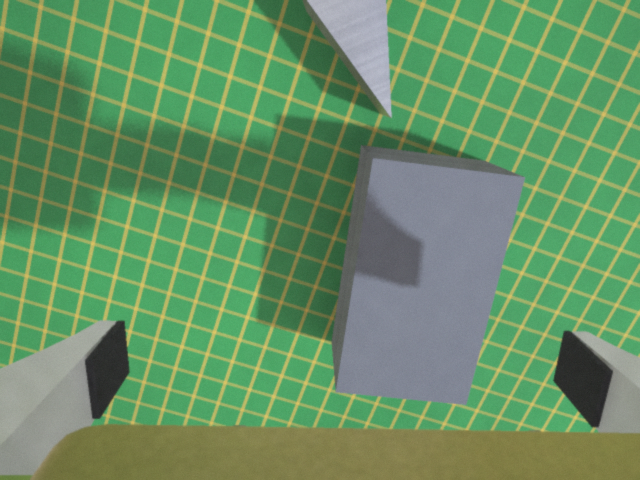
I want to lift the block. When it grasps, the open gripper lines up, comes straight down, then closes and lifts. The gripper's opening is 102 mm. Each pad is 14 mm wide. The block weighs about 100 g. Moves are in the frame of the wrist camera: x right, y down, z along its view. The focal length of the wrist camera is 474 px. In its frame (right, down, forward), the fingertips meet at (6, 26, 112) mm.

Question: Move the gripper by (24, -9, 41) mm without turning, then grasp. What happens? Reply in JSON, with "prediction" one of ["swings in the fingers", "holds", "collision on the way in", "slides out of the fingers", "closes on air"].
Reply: {"prediction": "holds"}

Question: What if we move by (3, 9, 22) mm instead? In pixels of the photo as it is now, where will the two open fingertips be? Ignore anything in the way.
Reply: (169, 359) and (527, 366)

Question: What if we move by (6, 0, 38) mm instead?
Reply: (195, 319) and (515, 326)

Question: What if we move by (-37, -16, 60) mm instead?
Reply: (91, 264) and (373, 272)

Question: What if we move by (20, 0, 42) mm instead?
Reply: (243, 316) and (554, 324)

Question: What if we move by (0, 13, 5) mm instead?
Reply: (135, 395) and (548, 403)

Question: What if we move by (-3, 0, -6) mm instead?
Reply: (102, 352) and (556, 362)
